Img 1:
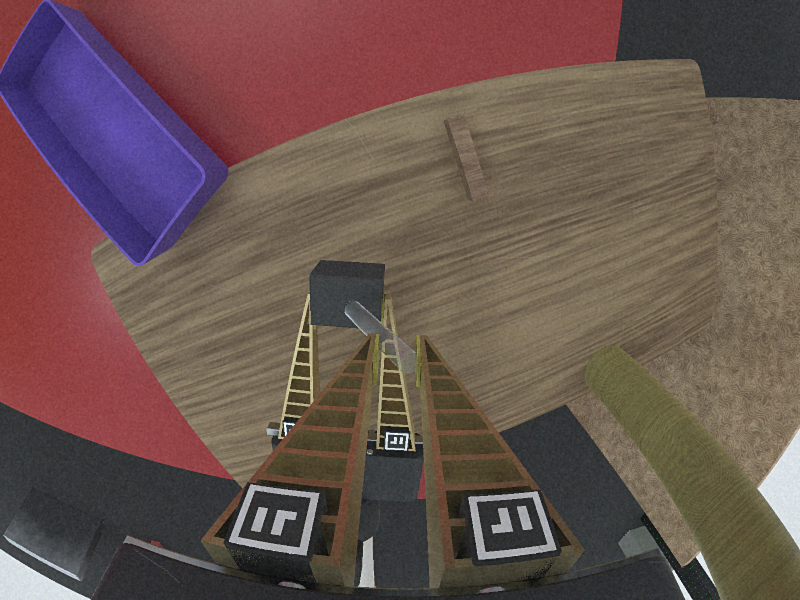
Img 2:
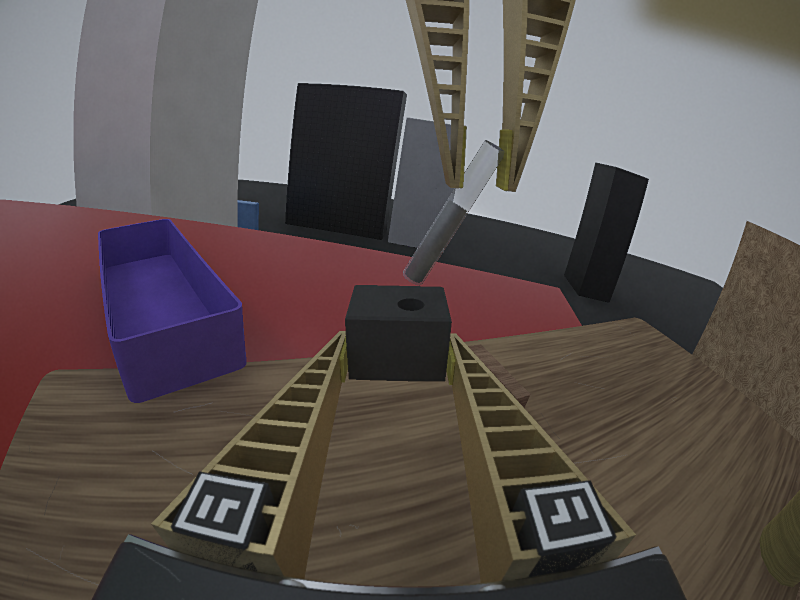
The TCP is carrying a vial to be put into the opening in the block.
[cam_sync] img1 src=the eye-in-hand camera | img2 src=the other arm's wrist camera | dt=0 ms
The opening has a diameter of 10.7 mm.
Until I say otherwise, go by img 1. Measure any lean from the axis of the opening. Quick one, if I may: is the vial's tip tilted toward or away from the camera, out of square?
Away
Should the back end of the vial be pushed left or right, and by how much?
Left, 27°
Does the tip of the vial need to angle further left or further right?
Further right
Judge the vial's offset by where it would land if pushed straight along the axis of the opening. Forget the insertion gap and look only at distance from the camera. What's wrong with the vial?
Too close to the camera.
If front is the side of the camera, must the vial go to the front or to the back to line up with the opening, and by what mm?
To the back, 4.7 mm.
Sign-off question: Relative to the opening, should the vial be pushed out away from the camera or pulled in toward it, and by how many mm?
Out away from the camera, 4.7 mm
